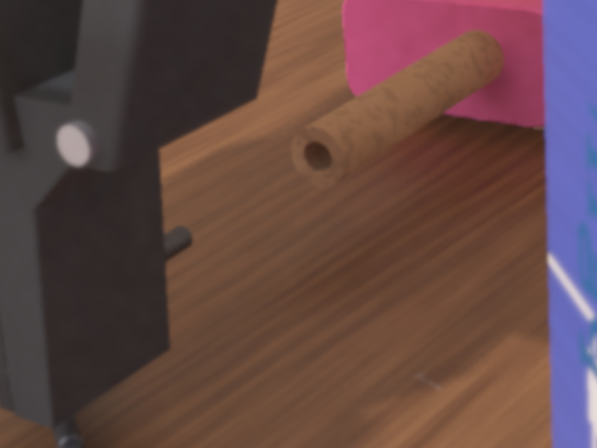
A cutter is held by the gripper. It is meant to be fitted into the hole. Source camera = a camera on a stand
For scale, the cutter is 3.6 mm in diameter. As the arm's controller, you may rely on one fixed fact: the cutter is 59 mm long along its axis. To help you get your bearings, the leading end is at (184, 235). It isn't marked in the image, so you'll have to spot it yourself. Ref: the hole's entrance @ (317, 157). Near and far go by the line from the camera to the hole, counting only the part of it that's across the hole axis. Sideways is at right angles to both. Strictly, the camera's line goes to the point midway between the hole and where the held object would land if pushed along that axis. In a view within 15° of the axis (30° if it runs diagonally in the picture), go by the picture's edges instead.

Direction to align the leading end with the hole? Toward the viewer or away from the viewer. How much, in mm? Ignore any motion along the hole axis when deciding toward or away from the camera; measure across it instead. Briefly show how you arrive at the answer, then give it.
Leading end at (184, 235), hole at (317, 157)
Gap along the axis ≈ 33.8 mm
Pushed straight in, it lands at (313, 156)
Its miss has a component of 2.8 px away from the viewer
Scale that way ≈ 4.71 px/mm
Offset = 2.8 / 4.71 = 0.6 mm
=> toward, 0.6 mm
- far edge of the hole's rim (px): (307, 163)
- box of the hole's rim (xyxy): [304, 142, 331, 172]
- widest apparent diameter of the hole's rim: 32 px
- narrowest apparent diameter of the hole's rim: 24 px
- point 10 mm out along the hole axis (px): (282, 179)
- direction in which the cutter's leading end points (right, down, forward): [0.59, -0.34, 0.73]
